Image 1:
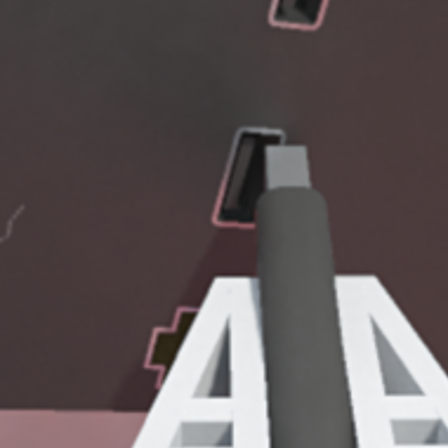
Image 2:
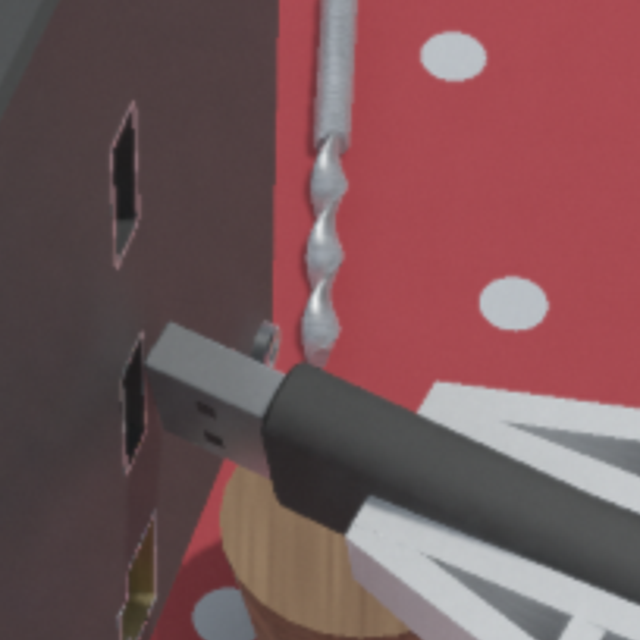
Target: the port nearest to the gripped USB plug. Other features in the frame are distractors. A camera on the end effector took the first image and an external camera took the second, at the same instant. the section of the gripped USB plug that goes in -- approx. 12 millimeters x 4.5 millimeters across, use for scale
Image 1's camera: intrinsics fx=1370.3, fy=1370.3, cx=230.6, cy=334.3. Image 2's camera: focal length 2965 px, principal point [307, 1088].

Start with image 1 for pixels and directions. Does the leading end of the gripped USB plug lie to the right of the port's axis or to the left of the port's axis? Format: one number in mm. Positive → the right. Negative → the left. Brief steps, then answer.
Leading end at [284, 190], port at [248, 178]
Gap along the axis ≈ 1.4 mm
Pushed straight in, it lands at [280, 183]
Its miss has a component of 28.5 px to the right
Scale that way ≈ 8.88 px/mm
Offset = 28.5 / 8.88 = 3.2 mm
So: 3.2
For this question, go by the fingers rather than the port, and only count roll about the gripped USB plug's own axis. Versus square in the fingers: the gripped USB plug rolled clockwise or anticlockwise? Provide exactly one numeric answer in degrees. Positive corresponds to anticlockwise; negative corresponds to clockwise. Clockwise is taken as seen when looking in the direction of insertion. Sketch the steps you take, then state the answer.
Across its leading end, its midline runs from [264, 190] to [303, 190]
Square in the fingers, that would run from [264, 190] to [303, 190]
So it's rolled about 0°
So: 0
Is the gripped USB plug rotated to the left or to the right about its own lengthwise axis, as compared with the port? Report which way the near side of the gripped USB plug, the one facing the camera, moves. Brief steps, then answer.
Across its leading end, its midline runs from [264, 190] to [303, 190]
Matched to the port, that would run from [264, 186] to [303, 194]
So it's rolled about 14° to the left
So: left
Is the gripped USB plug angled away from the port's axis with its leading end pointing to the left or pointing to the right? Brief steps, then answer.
Leading end at [284, 190]
30 mm back along its center line: [298, 364]
If it were straight, that would be at [359, 369]
The difference has a component of 54.3 px to the left
At about 10.41 px/mm, that's 54.3 / 10.41 = 5.2 mm
Its rear end leans asin(5.2 / 30) = 10° that way, so its leading end points to the right
So: right
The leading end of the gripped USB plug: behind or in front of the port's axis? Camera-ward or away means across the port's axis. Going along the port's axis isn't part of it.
behind
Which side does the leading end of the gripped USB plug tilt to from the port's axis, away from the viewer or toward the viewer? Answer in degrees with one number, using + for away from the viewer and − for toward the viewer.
6
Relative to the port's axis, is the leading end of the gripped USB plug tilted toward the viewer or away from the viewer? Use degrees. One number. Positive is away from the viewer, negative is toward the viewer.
6
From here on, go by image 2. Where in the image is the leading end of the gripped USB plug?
[165, 375]
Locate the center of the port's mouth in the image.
[133, 404]
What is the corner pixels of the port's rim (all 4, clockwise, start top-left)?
[141, 334], [144, 430], [126, 472], [122, 377]
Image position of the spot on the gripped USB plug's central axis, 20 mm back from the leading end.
[370, 472]
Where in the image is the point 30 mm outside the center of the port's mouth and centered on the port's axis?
[474, 496]
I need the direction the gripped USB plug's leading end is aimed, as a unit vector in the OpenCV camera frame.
[-0.87, -0.45, 0.20]
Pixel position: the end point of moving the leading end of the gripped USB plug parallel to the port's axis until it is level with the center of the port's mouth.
[149, 371]
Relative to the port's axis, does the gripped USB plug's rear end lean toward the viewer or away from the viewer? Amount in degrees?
7 degrees toward
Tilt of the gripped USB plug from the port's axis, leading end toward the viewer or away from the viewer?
away
